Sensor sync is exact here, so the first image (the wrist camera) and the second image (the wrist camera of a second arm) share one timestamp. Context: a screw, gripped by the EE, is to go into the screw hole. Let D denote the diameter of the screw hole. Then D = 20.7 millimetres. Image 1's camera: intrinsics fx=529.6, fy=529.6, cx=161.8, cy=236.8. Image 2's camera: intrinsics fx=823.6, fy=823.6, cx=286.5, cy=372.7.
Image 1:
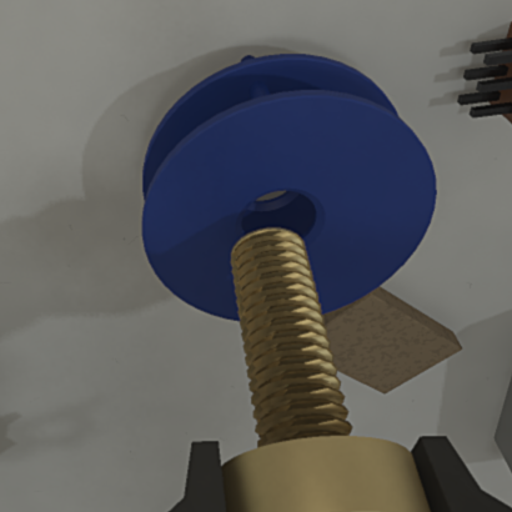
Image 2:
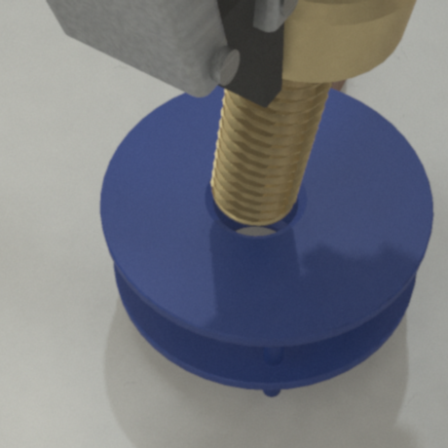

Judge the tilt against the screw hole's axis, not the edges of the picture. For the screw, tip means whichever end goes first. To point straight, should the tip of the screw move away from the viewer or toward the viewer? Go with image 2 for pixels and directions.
toward
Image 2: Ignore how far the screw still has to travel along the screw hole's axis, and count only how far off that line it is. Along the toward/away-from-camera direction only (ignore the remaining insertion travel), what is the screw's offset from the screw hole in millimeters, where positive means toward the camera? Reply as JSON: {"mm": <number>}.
{"mm": 5.2}
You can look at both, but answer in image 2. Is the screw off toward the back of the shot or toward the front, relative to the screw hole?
Toward the front
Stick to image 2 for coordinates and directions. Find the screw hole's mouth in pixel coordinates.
(256, 197)
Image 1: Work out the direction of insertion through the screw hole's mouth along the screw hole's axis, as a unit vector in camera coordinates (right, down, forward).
[-0.02, -0.65, 0.76]
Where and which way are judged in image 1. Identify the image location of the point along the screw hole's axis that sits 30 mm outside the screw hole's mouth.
(304, 306)
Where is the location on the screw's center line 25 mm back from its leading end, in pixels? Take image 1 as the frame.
(283, 332)
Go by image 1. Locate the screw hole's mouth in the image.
(280, 224)
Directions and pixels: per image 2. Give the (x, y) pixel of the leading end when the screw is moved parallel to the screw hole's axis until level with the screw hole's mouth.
(253, 214)
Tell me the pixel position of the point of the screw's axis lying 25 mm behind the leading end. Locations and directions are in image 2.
(269, 119)
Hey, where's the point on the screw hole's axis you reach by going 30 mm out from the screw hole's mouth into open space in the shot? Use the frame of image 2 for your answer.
(257, 103)
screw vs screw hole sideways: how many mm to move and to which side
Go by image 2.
0.7 mm, right
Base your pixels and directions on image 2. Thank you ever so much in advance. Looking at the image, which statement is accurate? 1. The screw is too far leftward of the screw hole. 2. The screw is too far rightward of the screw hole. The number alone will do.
1
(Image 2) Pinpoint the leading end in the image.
(253, 192)
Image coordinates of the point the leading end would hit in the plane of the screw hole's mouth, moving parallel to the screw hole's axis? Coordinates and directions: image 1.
(261, 230)
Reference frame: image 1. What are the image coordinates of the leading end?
(266, 250)
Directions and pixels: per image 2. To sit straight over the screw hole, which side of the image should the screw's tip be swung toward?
Right
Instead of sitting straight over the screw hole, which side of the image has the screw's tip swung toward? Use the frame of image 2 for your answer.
Left
